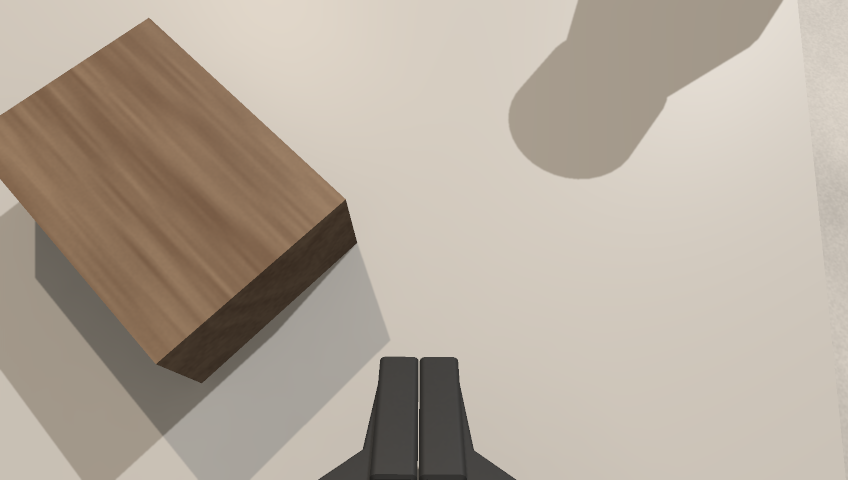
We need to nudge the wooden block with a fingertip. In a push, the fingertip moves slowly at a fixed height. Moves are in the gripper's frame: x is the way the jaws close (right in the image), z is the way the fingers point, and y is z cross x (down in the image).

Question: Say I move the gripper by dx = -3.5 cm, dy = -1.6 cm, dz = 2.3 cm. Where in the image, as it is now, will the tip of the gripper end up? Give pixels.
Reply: (252, 259)

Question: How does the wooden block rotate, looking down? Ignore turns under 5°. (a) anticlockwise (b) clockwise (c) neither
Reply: c

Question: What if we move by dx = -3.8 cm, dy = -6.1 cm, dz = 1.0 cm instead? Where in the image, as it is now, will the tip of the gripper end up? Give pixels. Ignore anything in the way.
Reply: (157, 51)
